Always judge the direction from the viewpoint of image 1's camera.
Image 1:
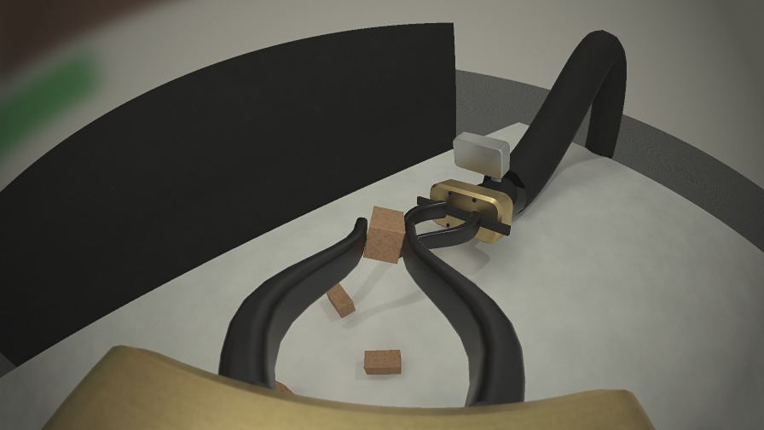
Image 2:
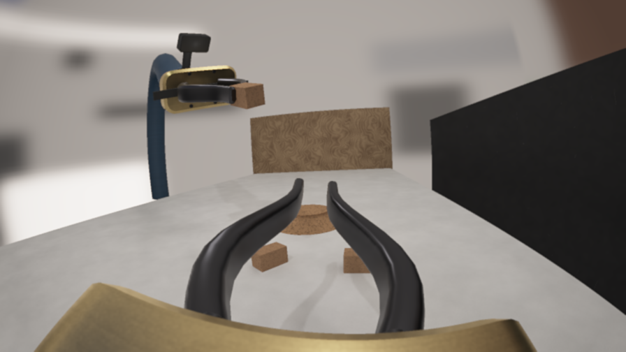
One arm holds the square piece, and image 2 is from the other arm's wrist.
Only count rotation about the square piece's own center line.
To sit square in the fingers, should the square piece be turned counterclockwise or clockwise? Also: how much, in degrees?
7° counterclockwise
